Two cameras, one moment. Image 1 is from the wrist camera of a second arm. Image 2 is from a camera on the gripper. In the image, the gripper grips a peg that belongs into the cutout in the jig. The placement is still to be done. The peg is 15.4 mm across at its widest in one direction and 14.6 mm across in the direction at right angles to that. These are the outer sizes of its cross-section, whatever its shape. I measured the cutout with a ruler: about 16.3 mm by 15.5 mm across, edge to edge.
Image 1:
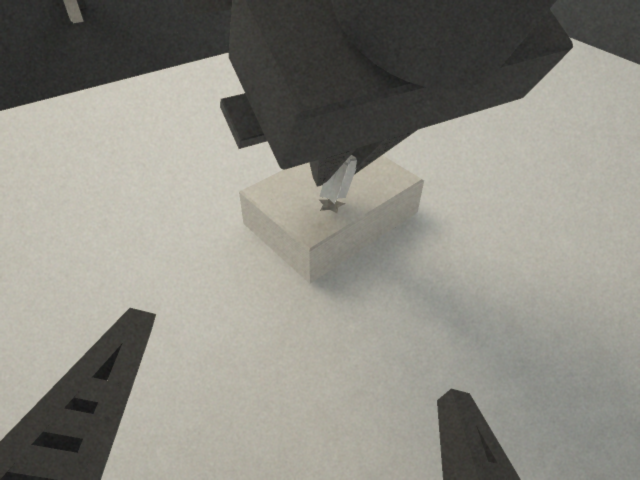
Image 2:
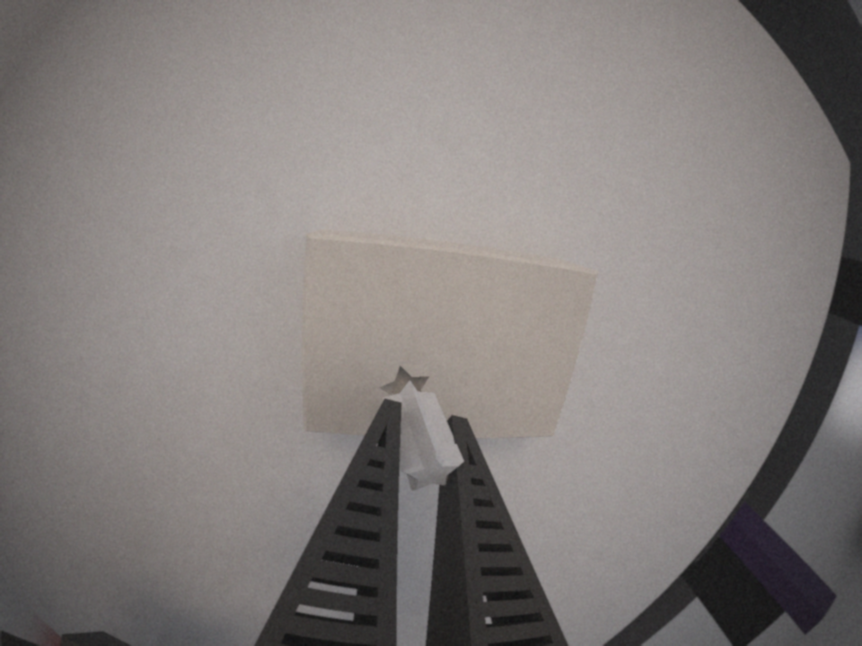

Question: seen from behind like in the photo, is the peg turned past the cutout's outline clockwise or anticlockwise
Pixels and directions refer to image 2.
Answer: clockwise
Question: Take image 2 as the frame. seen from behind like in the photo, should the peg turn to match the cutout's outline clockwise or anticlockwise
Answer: anticlockwise
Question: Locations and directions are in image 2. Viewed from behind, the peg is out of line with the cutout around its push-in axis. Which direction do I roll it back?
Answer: Counterclockwise
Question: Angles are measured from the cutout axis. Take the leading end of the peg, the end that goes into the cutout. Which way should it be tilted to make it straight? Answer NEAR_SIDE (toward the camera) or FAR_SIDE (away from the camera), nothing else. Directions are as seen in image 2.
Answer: FAR_SIDE
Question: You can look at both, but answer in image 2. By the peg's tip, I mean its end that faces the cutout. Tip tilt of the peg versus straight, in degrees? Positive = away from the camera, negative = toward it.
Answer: -11°
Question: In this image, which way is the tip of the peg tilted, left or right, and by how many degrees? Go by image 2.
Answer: Left, 5 degrees
